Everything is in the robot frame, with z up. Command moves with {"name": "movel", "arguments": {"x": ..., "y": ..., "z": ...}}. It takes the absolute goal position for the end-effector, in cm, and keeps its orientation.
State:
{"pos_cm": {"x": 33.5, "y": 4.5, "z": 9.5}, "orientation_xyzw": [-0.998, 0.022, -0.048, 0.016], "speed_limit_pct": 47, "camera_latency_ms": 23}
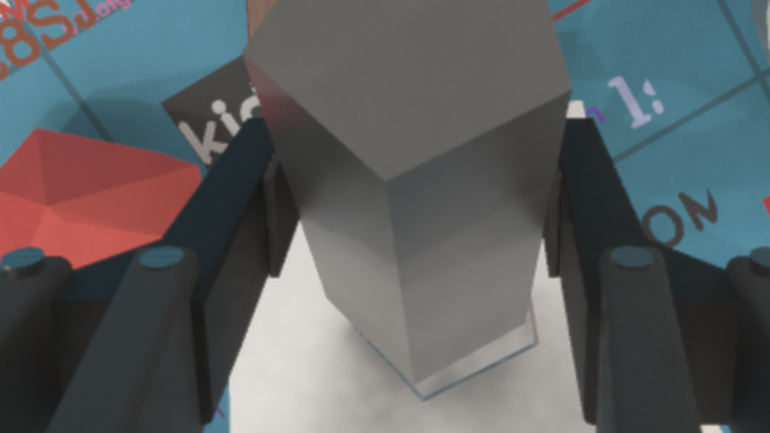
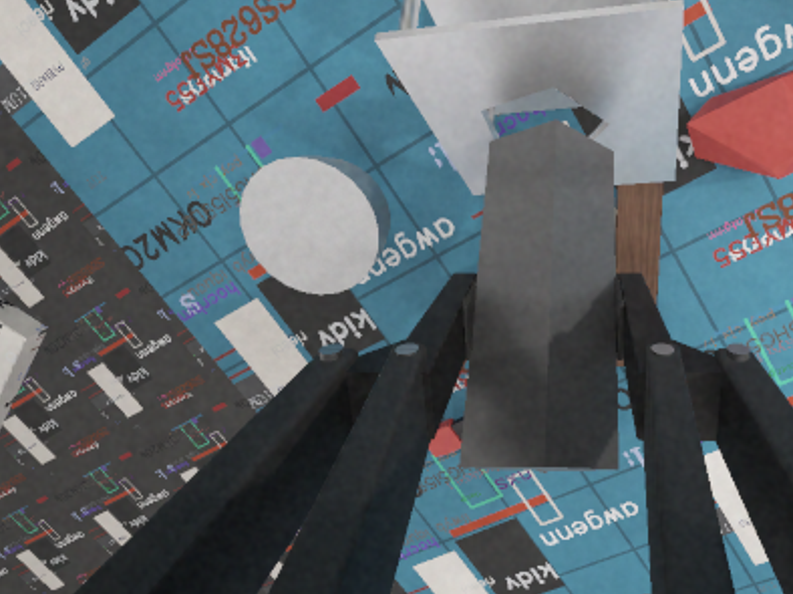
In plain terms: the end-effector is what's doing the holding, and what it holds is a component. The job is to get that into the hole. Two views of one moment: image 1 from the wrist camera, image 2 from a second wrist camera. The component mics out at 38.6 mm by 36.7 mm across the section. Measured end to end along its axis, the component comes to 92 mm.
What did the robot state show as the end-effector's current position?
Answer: {"x": 33.5, "y": 4.5, "z": 9.5}

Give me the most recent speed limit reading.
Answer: 47%
